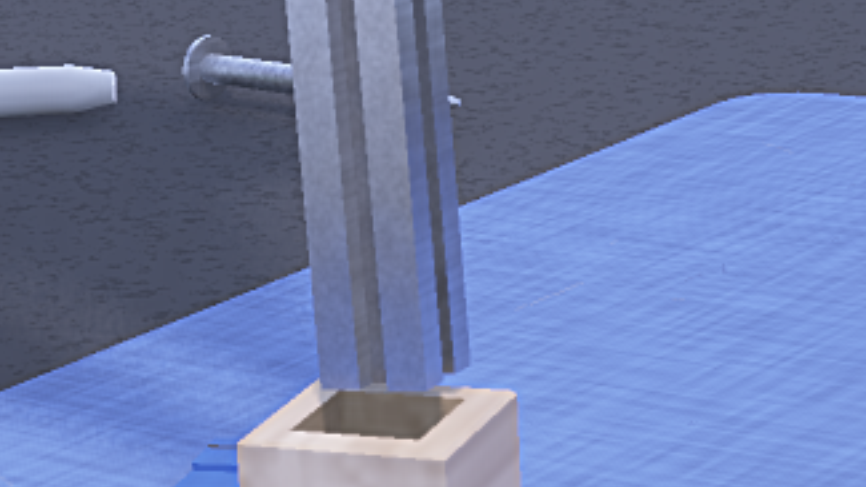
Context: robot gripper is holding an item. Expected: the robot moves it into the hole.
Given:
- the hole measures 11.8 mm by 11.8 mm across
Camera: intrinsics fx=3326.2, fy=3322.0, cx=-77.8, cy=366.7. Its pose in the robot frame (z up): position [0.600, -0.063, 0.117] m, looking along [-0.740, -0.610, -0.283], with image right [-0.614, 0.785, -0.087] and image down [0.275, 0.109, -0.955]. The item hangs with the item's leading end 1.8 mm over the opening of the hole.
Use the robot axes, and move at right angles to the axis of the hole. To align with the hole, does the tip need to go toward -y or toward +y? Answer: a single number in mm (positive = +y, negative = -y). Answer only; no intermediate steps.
+1.0
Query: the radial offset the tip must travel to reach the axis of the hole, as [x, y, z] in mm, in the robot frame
[5.0, 1.0, 0.0]
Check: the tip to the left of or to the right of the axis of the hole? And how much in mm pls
1.7 mm right
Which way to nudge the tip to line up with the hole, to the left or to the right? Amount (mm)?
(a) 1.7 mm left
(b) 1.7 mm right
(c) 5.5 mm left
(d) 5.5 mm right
a
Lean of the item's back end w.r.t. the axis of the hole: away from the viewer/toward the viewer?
away
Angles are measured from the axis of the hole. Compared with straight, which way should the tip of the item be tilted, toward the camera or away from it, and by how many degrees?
Away from the camera, 5°
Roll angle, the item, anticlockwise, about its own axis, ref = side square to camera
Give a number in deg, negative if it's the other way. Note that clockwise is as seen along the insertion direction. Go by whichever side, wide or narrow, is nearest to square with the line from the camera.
-24
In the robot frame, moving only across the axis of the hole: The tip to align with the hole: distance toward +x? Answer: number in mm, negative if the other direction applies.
+5.0
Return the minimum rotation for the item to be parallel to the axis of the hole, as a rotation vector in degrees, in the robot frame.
[-4, 3, 0]
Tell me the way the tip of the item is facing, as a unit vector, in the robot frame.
[0.05, 0.07, -1.00]
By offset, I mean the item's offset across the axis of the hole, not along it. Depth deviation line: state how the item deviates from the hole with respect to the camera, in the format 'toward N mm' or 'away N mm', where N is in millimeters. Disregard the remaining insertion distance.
away 4.8 mm
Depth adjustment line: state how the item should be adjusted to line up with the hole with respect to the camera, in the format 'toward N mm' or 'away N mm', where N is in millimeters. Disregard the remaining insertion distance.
toward 4.8 mm
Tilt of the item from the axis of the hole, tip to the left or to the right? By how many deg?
2° right
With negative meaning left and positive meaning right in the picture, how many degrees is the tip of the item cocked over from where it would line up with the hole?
2°
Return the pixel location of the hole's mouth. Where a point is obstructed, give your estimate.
(378, 414)
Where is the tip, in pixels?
(396, 377)
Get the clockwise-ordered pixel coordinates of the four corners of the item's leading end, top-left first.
(320, 389), (367, 364), (471, 364), (427, 391)
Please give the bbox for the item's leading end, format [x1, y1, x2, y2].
[320, 364, 471, 391]
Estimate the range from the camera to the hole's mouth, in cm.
29.2 cm
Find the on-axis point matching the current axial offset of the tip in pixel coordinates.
(377, 394)
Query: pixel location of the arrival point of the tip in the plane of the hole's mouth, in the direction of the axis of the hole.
(397, 397)
